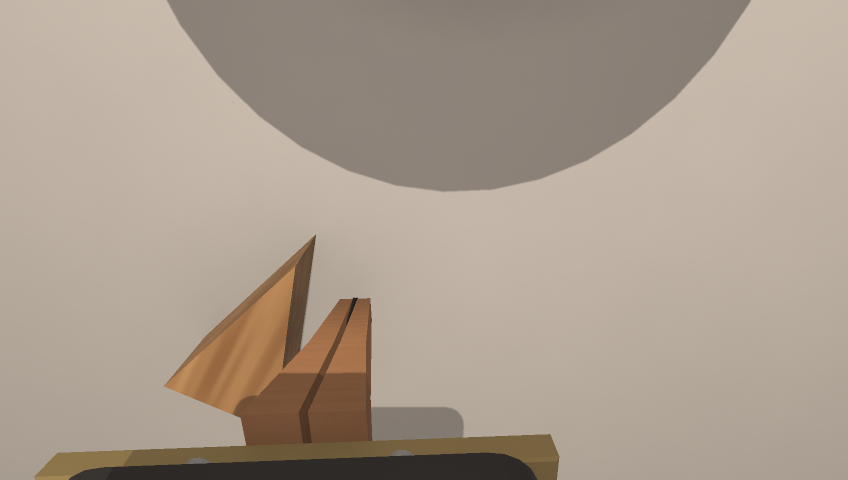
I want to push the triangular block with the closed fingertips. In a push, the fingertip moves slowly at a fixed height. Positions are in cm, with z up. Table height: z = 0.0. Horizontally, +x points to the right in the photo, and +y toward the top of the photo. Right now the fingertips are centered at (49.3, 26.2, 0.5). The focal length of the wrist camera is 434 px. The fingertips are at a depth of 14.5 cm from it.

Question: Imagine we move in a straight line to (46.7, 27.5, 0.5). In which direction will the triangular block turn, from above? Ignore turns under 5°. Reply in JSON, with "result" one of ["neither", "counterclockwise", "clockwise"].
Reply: {"result": "counterclockwise"}

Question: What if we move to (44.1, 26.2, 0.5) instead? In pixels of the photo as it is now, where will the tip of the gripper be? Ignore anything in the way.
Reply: (198, 309)
